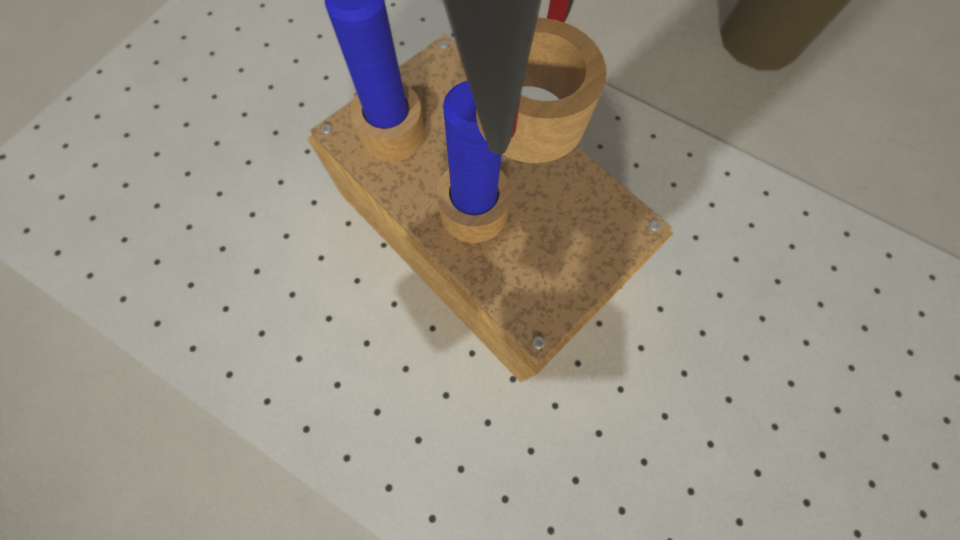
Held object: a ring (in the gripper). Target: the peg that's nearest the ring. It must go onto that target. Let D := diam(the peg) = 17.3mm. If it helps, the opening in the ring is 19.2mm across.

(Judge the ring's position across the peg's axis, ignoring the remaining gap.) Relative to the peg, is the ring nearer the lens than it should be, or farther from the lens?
Nearer

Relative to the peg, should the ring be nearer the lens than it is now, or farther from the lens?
Farther

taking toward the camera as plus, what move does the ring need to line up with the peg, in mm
-4.8 mm

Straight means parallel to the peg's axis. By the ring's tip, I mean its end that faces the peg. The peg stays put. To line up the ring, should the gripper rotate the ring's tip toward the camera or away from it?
Rotate the tip 2° away from the camera.

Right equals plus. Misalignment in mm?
14.7 mm

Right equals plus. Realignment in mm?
-14.7 mm
